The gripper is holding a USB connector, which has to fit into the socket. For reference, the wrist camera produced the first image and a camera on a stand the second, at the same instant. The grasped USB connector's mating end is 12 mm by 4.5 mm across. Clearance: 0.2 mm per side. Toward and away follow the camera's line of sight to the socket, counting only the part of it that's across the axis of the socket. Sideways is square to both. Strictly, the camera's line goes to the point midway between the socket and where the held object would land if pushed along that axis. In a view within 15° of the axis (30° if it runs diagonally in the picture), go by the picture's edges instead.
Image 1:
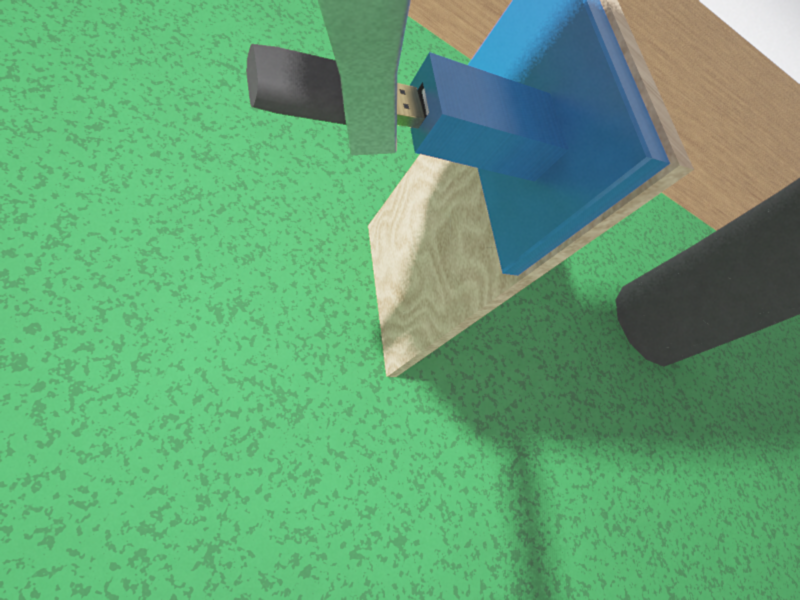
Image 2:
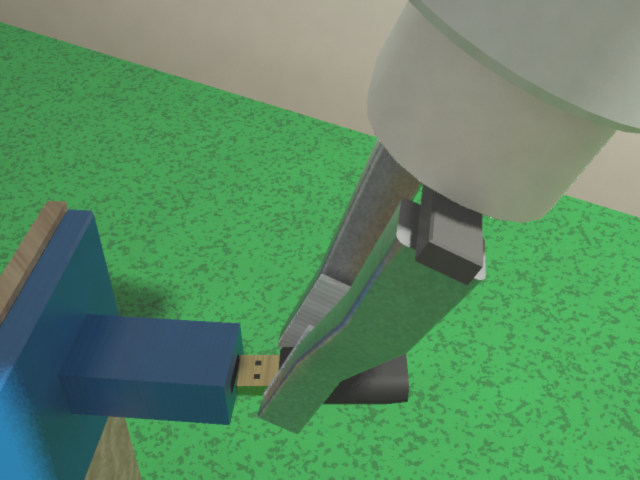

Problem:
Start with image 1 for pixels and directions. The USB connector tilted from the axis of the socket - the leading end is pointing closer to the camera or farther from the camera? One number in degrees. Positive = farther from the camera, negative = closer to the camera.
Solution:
4
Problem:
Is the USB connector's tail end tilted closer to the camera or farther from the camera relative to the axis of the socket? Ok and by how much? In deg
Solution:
4° closer
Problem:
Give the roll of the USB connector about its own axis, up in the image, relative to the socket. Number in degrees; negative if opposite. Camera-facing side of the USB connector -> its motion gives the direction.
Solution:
-1
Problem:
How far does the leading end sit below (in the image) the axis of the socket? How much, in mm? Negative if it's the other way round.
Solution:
1.6
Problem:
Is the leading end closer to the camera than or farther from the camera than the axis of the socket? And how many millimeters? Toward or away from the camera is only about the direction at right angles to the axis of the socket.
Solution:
0.4 mm farther
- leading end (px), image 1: (417, 107)
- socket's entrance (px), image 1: (421, 103)
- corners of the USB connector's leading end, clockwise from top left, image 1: (417, 86), (425, 118), (418, 129), (410, 97)
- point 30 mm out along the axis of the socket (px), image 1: (325, 75)
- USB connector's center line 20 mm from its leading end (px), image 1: (355, 95)
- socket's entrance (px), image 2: (235, 373)
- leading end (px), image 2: (238, 375)
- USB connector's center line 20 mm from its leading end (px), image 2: (307, 375)
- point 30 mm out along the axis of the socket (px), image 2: (339, 380)
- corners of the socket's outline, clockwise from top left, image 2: (238, 351), (239, 363), (231, 395), (230, 384)
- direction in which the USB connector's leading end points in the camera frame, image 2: [-1.00, 0.00, 0.02]
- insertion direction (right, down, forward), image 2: [-0.99, -0.05, 0.10]
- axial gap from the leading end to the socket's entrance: 0.7 mm
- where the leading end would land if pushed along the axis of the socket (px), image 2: (236, 375)
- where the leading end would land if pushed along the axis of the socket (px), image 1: (419, 108)
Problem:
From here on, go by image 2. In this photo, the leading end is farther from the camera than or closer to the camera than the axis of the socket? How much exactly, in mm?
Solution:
1.6 mm farther
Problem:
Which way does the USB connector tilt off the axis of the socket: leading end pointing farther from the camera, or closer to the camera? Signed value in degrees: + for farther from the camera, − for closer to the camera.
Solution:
-4
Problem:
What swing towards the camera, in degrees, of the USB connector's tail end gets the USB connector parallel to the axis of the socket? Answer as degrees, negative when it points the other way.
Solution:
4
